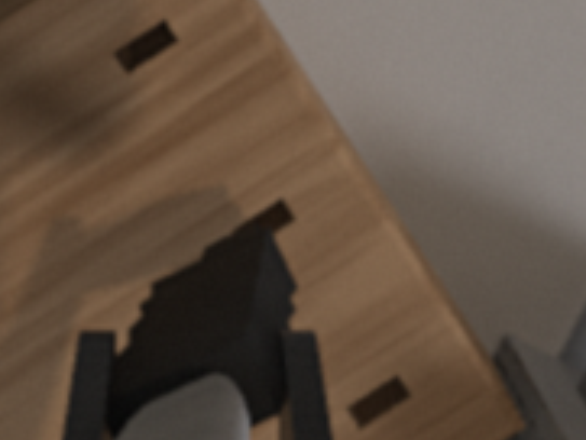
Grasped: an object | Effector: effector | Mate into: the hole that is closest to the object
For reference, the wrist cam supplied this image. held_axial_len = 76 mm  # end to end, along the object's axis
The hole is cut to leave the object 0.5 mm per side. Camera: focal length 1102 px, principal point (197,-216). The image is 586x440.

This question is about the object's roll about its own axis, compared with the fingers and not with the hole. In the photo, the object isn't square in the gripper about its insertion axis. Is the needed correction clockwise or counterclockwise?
Clockwise
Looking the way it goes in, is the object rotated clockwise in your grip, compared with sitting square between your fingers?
No
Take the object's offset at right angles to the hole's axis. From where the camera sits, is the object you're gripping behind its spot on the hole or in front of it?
In front
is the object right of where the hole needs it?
no
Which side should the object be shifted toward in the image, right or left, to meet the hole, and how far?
Right, 4 mm
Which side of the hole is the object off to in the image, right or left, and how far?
Left, 4 mm
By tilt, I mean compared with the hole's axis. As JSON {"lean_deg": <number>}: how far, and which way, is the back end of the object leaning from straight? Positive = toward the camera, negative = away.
{"lean_deg": 10}
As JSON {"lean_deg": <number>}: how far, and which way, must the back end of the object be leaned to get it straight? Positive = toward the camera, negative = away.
{"lean_deg": -10}
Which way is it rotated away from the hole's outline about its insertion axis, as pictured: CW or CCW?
CW
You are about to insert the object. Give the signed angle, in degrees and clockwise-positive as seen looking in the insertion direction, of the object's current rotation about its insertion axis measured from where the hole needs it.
+6°
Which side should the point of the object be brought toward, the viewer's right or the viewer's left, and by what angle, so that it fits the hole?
The viewer's left, 6°
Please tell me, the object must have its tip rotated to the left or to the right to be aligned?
To the left.
